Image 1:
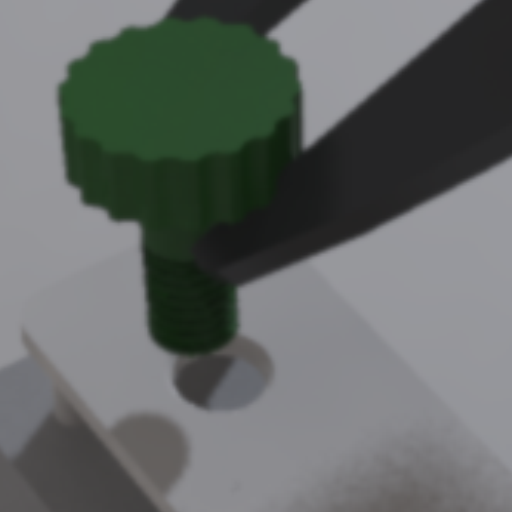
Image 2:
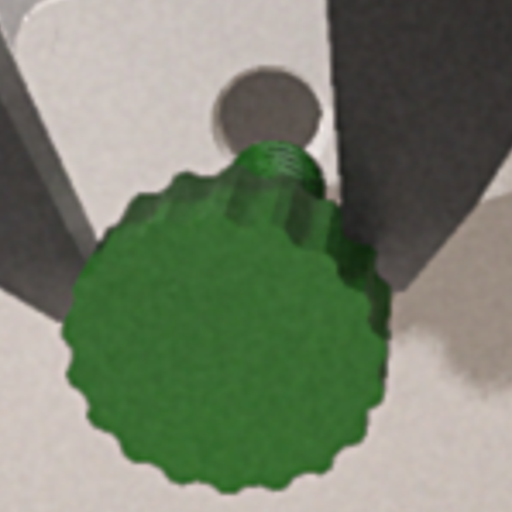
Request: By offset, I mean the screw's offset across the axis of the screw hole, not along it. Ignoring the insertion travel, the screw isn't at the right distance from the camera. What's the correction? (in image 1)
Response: Move it farther from the camera.
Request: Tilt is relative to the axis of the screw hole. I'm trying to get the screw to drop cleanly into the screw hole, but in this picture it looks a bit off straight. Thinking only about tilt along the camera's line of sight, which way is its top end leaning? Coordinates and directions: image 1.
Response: Away from the camera
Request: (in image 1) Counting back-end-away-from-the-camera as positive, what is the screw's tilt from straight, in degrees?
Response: 6.5 degrees
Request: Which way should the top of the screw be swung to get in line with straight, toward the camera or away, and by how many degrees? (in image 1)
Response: Toward the camera, 6.5°
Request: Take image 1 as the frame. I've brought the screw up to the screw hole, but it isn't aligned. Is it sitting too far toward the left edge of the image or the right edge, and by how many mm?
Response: The left edge, 3 mm
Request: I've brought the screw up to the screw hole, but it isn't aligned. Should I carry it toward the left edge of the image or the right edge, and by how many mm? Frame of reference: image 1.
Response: The right edge, 3 mm
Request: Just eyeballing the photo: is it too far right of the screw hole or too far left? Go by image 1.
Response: It's too far left.
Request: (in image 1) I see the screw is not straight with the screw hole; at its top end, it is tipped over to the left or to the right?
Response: It is tipped to the left.
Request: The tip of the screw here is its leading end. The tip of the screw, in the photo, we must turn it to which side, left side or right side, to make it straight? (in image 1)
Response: left
